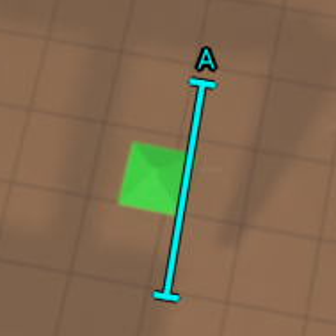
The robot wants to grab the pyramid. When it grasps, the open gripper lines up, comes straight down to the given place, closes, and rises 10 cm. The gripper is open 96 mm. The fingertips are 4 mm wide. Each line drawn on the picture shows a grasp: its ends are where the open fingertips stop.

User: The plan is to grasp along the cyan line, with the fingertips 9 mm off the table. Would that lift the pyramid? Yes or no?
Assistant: No
